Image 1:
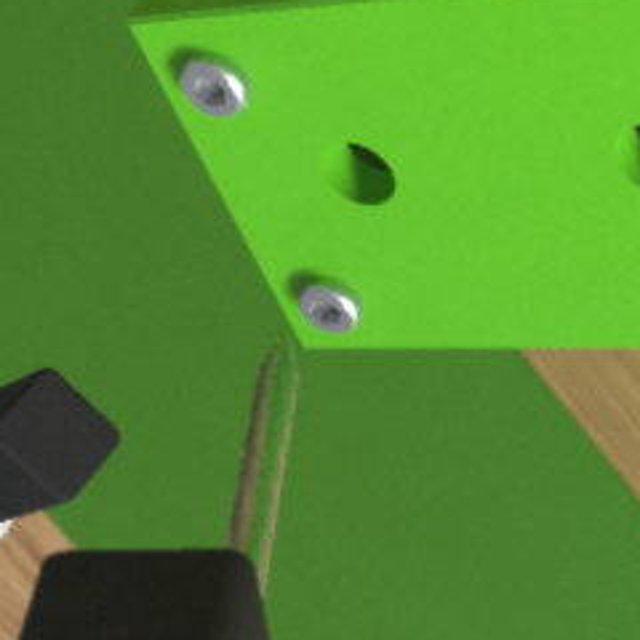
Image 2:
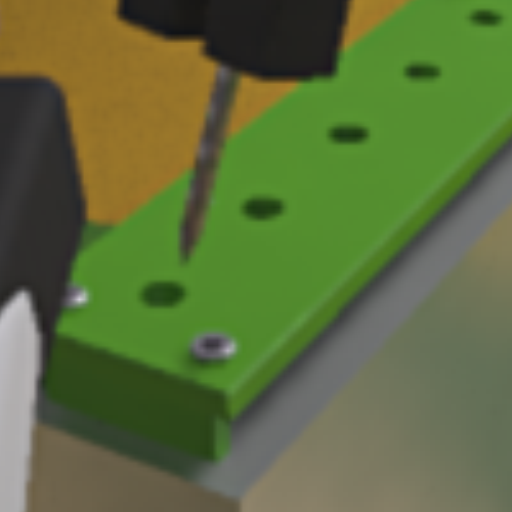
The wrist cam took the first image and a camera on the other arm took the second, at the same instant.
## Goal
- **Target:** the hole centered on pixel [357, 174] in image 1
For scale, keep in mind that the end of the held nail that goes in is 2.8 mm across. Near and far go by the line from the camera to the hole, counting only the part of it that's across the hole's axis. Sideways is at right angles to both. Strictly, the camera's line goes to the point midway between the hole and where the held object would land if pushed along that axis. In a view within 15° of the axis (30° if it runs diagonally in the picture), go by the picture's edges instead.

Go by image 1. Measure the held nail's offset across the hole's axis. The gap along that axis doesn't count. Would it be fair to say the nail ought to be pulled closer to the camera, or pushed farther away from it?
pulled
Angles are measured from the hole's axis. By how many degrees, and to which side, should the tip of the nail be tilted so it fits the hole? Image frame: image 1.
17° to the right
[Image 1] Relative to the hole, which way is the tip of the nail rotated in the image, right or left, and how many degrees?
Left, 17 degrees
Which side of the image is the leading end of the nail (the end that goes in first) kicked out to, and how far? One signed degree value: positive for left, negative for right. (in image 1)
17°
